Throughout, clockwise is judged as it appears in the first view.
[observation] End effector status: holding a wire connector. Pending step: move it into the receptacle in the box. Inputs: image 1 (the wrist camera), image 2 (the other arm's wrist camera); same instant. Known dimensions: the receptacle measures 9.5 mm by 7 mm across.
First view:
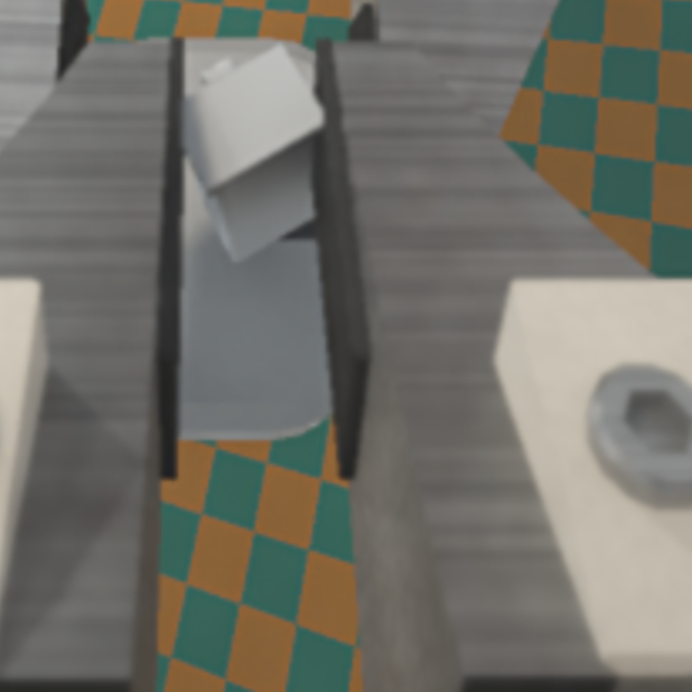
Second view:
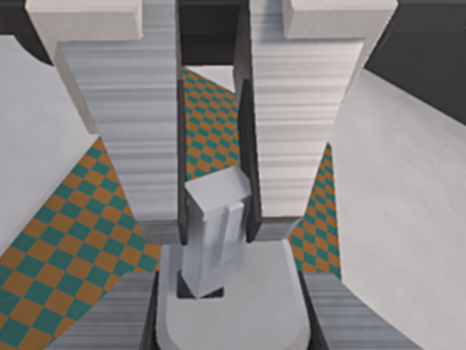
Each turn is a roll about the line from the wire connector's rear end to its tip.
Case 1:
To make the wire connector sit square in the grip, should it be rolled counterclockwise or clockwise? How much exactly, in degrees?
clockwise, 28°
